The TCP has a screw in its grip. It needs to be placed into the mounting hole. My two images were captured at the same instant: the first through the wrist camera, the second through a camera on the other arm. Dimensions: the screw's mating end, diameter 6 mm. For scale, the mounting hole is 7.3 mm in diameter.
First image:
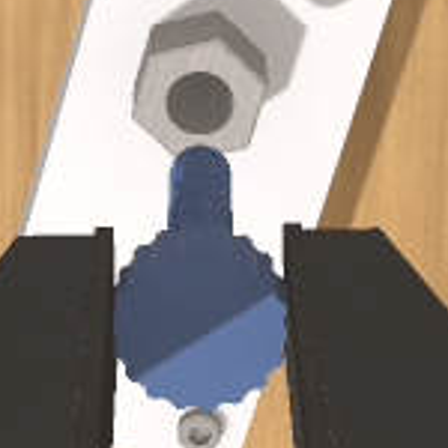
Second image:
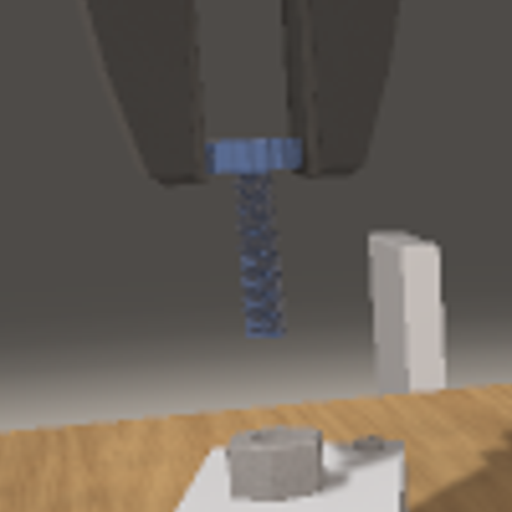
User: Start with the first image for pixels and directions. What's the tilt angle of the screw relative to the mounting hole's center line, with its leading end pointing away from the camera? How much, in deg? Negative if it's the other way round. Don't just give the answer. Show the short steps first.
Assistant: Leading end at (200, 172)
20 mm back along its center line: (199, 282)
If it were straight, that would be at (201, 288)
The difference has a component of 5.8 px closer to the camera
At about 10.62 px/mm, that's 5.8 / 10.62 = 0.5 mm
Its back end leans asin(0.5 / 20) = 1° that way, so its leading end points farther from the camera
Answer: 1
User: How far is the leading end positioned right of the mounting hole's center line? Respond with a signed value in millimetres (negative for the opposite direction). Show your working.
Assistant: Leading end at (200, 172), mounting hole at (199, 103)
Gap along the axis ≈ 14.7 mm
Pushed straight in, it lands at (199, 103)
Its miss has a component of 0.7 px left
Scale that way ≈ 9.51 px/mm
Offset = 0.7 / 9.51 = 0.1 mm
Answer: -0.1
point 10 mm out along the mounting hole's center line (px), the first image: (200, 148)
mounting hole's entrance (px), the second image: (274, 436)
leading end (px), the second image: (266, 335)
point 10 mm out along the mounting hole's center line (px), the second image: (269, 368)
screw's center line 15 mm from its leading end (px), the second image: (257, 229)
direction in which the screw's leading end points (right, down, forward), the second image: [0.05, 0.97, 0.22]
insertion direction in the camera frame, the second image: [0.04, 0.97, 0.24]
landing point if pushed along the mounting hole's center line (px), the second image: (274, 436)
